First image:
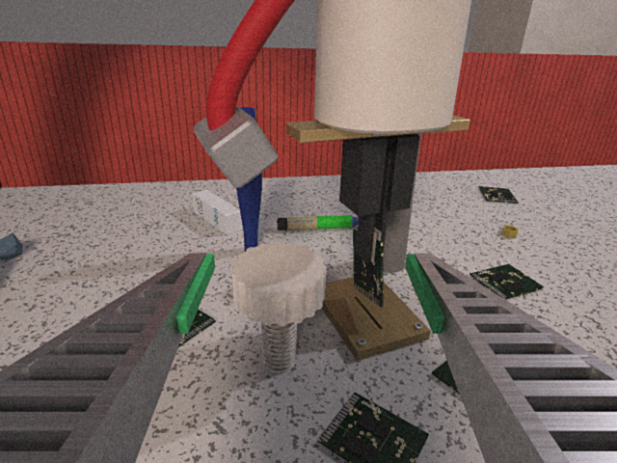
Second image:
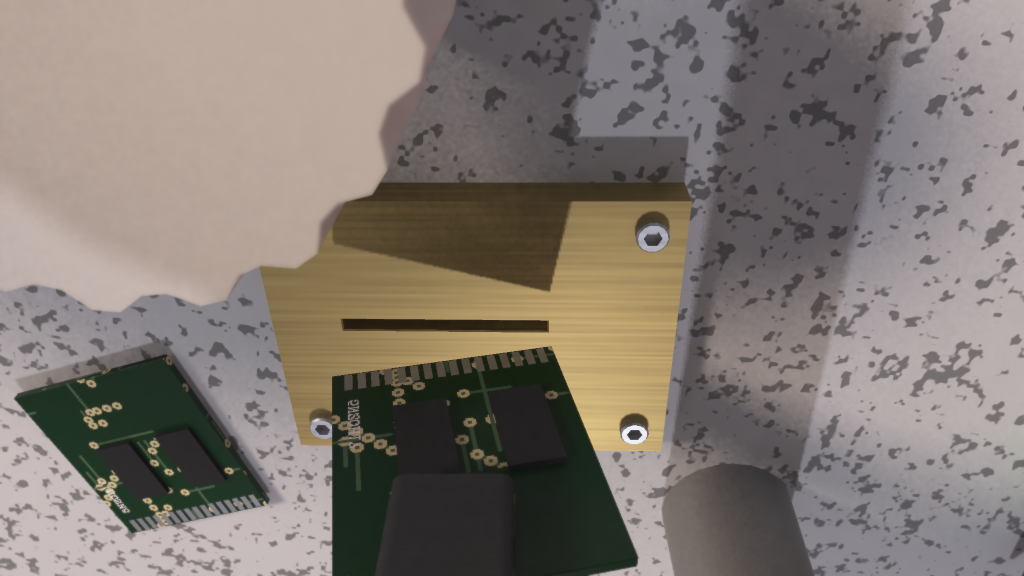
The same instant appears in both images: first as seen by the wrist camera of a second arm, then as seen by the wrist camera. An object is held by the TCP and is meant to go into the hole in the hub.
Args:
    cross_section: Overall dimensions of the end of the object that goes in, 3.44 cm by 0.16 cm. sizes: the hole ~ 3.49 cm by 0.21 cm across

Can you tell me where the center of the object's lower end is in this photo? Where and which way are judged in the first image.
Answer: (367,297)
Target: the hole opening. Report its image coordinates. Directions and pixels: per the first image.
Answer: (367,311)
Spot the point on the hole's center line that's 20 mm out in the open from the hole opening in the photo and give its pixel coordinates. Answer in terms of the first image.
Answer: (370,286)
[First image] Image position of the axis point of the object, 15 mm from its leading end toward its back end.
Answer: (367,275)
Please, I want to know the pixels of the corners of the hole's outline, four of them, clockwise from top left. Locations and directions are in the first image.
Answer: (353,296), (356,296), (382,328), (379,329)
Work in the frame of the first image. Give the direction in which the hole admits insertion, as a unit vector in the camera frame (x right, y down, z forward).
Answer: [-0.04, 0.89, 0.45]
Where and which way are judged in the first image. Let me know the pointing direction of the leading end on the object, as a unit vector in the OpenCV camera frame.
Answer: [0.04, 0.97, 0.24]
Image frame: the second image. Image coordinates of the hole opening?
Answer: (444,325)
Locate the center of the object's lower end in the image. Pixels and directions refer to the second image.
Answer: (444,364)
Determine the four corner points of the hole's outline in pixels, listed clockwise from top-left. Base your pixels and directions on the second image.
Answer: (341,319), (547,321), (547,331), (343,329)
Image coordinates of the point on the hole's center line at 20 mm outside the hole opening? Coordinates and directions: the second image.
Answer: (428,403)
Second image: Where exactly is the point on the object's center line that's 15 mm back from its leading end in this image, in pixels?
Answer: (457,429)
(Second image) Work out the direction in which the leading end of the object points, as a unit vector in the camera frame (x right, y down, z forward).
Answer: [-0.20, -0.53, 0.82]
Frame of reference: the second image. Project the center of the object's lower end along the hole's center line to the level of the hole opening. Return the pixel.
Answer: (452,324)
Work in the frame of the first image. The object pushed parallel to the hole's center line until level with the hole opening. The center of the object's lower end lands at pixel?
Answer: (366,310)
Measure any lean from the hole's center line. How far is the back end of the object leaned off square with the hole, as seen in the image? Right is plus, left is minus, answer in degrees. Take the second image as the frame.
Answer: 14°
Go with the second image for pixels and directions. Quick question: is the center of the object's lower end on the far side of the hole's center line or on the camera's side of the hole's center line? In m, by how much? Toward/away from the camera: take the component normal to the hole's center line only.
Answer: 0.0006 m to the camera's side
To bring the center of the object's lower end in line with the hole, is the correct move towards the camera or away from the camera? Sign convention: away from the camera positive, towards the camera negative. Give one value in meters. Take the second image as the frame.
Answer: 0.0006
